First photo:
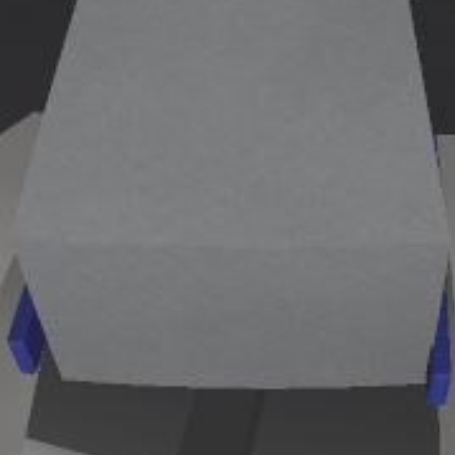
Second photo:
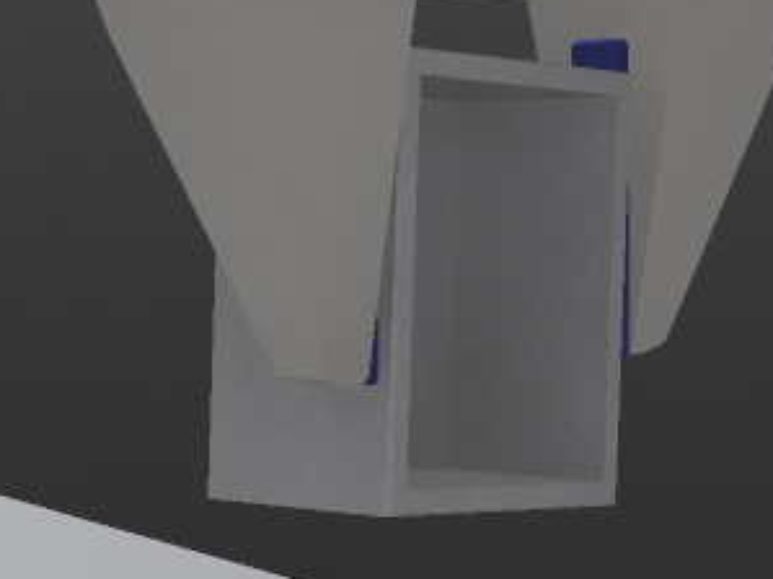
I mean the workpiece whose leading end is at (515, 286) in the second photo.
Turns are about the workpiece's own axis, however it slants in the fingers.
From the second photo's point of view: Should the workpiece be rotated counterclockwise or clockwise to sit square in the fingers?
Counterclockwise
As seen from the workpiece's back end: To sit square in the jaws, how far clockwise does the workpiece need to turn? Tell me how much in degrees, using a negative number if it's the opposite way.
+4.3
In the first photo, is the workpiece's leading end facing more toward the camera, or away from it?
Away
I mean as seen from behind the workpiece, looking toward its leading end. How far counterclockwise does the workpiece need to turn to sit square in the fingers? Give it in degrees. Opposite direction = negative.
-4.3
